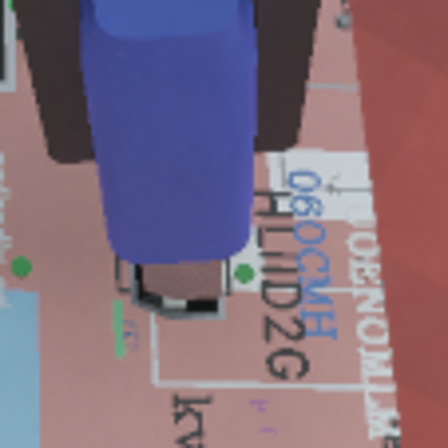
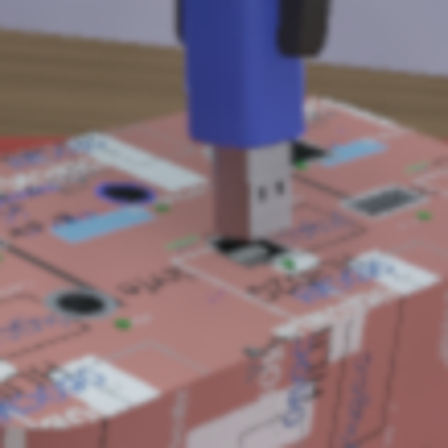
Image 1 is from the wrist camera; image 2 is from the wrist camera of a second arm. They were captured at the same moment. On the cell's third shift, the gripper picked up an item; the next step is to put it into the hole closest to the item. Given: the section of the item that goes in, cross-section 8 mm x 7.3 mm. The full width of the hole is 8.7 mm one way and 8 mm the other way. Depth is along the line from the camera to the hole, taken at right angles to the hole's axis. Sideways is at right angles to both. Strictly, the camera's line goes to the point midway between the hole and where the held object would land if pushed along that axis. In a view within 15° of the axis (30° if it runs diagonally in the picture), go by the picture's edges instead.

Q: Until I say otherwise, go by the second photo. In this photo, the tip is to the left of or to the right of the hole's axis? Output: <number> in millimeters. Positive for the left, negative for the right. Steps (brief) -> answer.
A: Tip at (250, 231), hole at (247, 247)
Gap along the axis ≈ 2.3 mm
Pushed straight in, it lands at (248, 248)
Its miss has a component of 0.9 px to the right
Scale that way ≈ 7.82 px/mm
Offset = 0.9 / 7.82 = 0.1 mm
=> -0.1
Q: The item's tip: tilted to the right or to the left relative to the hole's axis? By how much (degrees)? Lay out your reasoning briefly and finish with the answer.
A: Tip at (250, 231)
20 mm back along its center line: (244, 75)
If it were straight, that would be at (270, 81)
The difference has a component of 26.4 px to the left
At about 8.03 px/mm, that's 26.4 / 8.03 = 3.3 mm
Its top leans asin(3.3 / 20) = 9° that way, so its tip points to the right
=> Right, 9°
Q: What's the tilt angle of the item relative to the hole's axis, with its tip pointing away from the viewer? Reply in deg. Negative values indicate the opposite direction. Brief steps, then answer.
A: If it were straight, the item would be seen about 68° from end-on
It's seen about 76° from end-on
Its top leans 76 - 68 = 8° away from the viewer, so its tip points toward the viewer
=> -8
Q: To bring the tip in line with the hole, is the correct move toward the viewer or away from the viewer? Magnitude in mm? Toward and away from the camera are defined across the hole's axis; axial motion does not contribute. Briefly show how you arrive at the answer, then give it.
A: The second photo: tip at (250, 231), hole at (247, 247)
The first photo: tip at (181, 262), hole at (175, 272)
Let g be the gap along the axis, d the offset away from the second photo's camera, and s the offset to the right in the second photo
s ≈ 0.1 mm
In the second photo it looks 2.1 mm out along the axis: 0.93 g + 0.38 d = 2.1
In the first photo it looks 0.1 mm across the axis (right is positive): -0.88 d + 0.47 s = 0.1
Solving: g = 2.3 mm, d = -0.1 mm
=> Away, 0.1 mm
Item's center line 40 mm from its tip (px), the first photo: (167, 36)
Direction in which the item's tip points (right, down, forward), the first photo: [0.06, 0.44, 0.89]
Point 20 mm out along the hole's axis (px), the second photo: (266, 98)
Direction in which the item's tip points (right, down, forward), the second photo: [0.04, 0.98, 0.18]
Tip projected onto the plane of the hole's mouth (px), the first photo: (176, 272)
